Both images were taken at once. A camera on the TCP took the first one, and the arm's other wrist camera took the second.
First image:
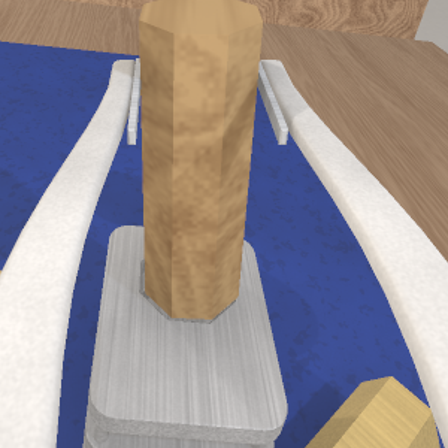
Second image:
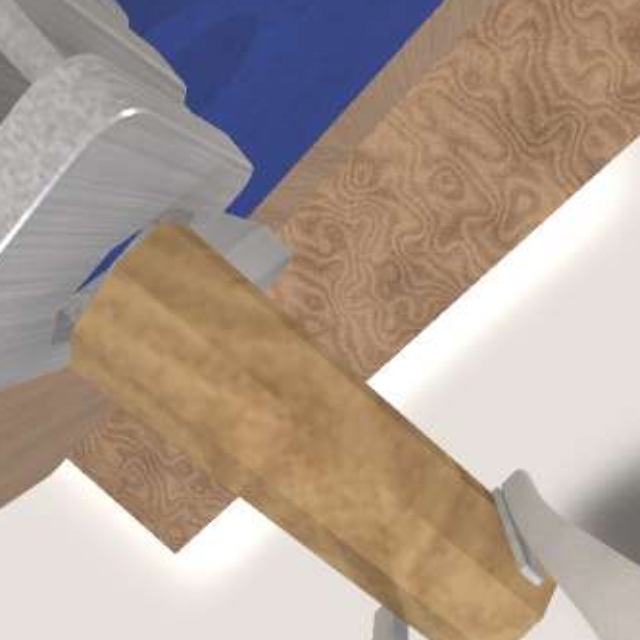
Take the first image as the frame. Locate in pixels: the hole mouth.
(186, 280)

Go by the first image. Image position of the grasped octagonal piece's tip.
(191, 279)

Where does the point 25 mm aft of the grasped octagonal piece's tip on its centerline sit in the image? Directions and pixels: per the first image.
(193, 230)

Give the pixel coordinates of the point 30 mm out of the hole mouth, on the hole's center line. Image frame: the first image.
(199, 222)

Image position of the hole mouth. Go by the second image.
(123, 277)

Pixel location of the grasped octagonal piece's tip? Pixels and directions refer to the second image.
(128, 295)

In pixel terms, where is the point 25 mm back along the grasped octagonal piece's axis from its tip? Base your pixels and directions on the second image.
(230, 378)

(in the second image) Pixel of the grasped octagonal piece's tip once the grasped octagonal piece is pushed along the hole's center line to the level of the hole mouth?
(115, 282)

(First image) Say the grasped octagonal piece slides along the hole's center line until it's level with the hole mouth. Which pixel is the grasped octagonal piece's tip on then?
(190, 285)

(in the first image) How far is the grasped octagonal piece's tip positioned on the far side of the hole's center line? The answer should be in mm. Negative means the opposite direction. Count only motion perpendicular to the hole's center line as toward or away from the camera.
-1.8

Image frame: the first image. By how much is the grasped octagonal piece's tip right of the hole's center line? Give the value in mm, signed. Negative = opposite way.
1.7

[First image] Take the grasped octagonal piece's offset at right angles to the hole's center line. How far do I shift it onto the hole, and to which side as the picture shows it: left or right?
1.7 mm to the left

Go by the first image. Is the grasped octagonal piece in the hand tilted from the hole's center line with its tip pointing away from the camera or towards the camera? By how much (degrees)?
2 degrees away

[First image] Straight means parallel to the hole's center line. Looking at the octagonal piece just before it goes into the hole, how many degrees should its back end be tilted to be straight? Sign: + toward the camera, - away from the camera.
-2°
